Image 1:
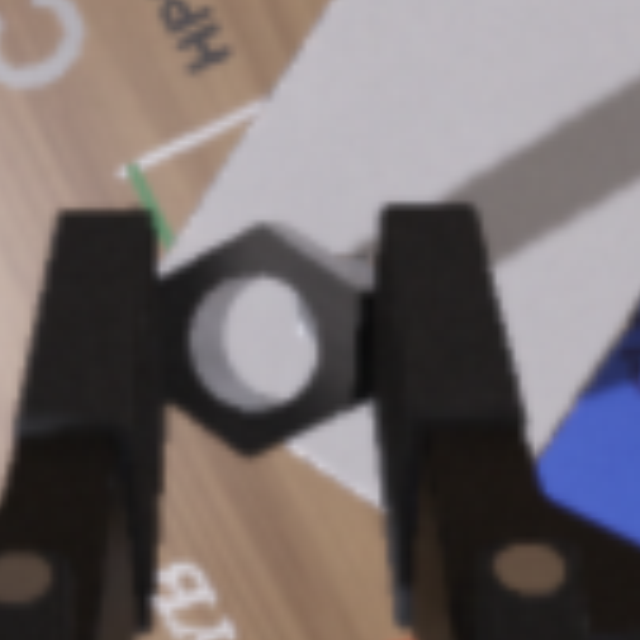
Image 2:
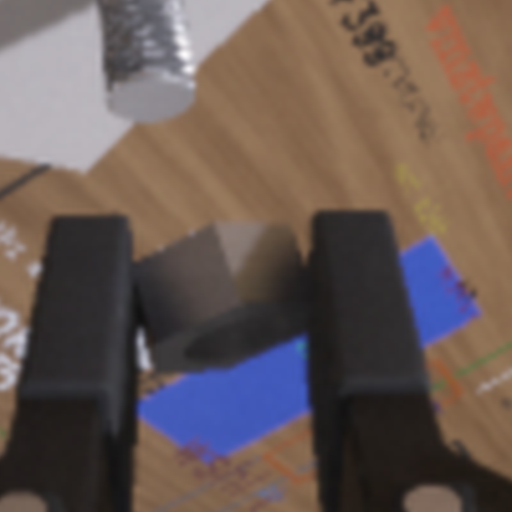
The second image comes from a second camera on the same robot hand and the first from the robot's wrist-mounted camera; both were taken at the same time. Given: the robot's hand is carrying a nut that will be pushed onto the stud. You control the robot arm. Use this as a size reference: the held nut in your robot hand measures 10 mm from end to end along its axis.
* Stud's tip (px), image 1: (343, 304)
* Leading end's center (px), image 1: (283, 336)
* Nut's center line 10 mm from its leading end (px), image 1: (254, 342)
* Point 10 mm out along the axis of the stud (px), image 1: (337, 307)
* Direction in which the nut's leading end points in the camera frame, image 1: [0.24, 0.03, 0.97]
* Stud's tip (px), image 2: (151, 101)
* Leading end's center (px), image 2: (208, 261)
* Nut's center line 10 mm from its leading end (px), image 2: (233, 338)
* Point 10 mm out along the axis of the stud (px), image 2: (159, 169)
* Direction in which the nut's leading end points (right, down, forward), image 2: [-0.32, -0.86, 0.40]
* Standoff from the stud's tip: 2.41 cm
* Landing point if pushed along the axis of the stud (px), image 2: (184, 88)
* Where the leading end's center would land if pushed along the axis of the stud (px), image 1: (305, 324)
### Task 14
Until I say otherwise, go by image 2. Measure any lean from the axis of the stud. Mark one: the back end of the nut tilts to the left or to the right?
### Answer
right
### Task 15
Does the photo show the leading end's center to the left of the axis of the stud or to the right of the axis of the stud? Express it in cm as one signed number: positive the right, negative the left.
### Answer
+0.44
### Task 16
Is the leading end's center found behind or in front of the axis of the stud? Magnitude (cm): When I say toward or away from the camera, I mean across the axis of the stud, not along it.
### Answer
In front, 0.21 cm
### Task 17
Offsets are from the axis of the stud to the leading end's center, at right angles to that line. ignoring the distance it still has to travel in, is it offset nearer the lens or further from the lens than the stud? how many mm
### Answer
nearer the lens, 2.1 mm
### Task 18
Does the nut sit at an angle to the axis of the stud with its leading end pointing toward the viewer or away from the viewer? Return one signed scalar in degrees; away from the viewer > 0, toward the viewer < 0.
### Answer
0
